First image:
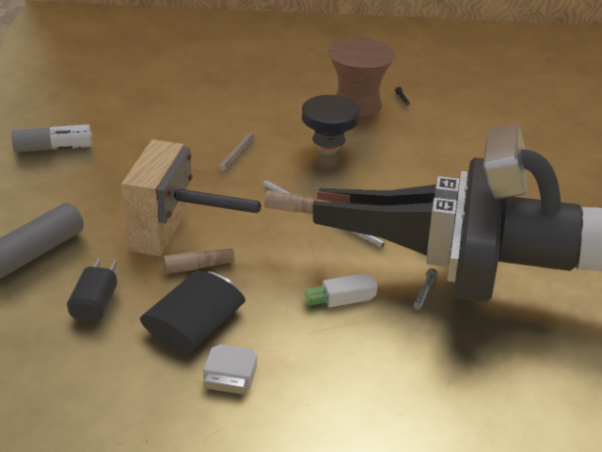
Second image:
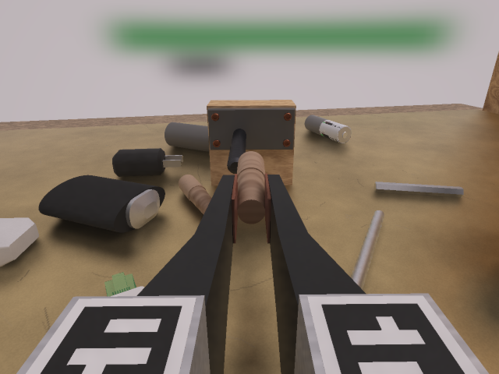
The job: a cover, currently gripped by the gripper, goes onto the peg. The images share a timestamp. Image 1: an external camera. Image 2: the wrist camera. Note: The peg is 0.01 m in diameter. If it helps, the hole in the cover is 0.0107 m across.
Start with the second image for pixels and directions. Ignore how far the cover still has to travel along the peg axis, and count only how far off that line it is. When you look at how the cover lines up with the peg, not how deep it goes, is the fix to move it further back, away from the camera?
Yes
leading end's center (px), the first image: (266,198)
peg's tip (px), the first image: (260,207)
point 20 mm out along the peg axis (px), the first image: (285,211)
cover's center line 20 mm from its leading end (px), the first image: (291,202)
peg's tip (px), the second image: (235,166)
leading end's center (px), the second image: (251,163)
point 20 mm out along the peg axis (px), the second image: (234,181)
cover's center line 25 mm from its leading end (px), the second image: (251,181)
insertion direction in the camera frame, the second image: [-0.01, -0.39, 0.92]
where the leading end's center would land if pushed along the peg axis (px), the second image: (251,161)
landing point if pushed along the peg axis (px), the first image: (263,198)

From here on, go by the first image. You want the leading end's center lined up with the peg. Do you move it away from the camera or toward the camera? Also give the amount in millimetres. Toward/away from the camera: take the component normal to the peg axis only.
toward, 5 mm

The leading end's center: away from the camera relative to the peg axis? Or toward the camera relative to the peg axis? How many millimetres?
away, 5 mm
